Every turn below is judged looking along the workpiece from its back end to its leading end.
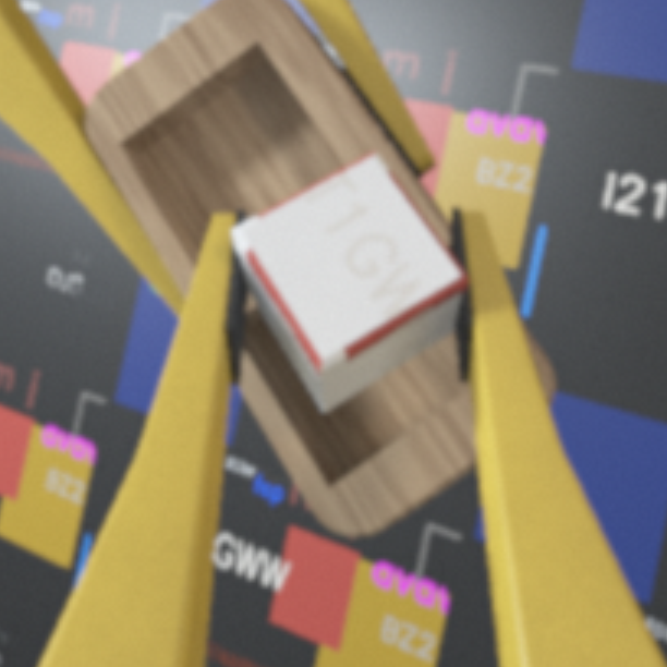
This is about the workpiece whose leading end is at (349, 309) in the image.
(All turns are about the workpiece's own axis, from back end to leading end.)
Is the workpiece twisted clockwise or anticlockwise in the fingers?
anticlockwise
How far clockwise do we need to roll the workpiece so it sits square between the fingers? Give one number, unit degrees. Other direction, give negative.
32
